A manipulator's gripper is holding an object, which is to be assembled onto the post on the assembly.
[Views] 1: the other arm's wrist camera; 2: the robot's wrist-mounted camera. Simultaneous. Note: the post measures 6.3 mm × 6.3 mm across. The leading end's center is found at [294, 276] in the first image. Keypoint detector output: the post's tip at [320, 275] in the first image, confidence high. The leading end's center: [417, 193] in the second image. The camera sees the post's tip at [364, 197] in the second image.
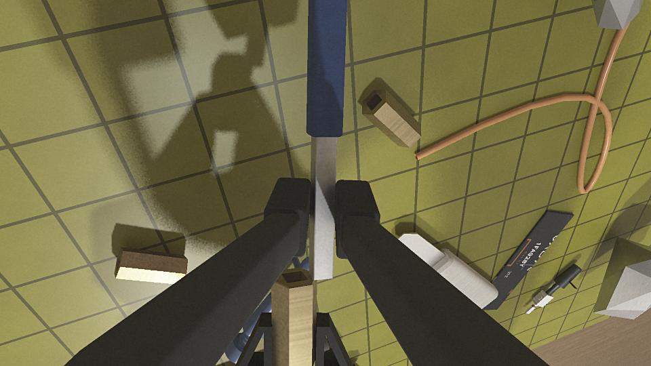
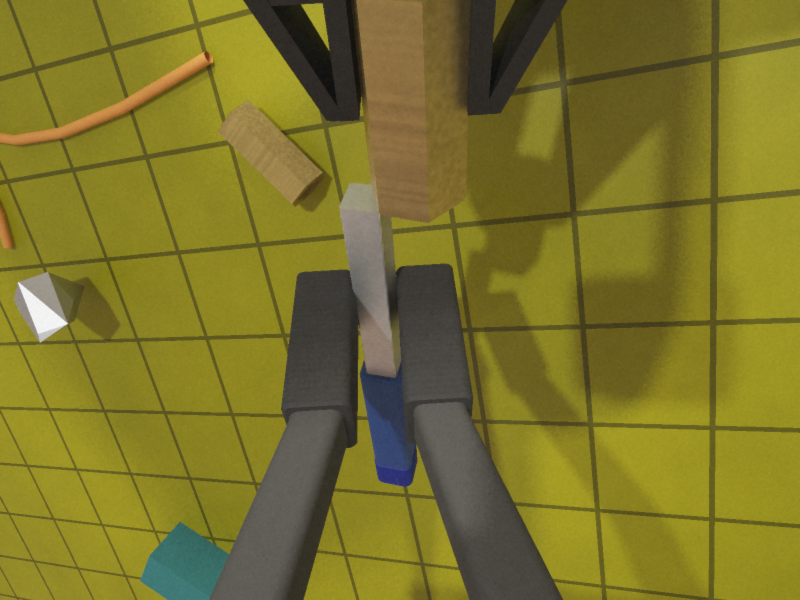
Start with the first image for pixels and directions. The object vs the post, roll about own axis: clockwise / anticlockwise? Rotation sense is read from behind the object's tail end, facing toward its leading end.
clockwise
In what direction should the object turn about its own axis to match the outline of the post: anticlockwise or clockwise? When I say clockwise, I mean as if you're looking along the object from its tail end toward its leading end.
anticlockwise
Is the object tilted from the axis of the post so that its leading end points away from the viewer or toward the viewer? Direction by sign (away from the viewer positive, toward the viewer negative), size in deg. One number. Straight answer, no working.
-1
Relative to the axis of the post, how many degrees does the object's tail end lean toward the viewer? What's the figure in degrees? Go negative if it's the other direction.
-1
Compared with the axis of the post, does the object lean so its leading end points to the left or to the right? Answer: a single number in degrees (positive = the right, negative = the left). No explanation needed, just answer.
0
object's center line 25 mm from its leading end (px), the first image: [294, 348]
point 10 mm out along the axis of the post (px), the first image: [320, 304]
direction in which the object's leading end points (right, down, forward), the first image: [0.02, -0.97, -0.23]
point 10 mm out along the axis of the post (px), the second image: [357, 140]
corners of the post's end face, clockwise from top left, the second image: [350, 182], [389, 186], [379, 213], [338, 208]
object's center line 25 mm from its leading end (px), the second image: [409, 22]
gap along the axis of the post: 0.5 mm
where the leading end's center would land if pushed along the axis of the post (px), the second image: [417, 196]
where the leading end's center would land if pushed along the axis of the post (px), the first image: [294, 275]
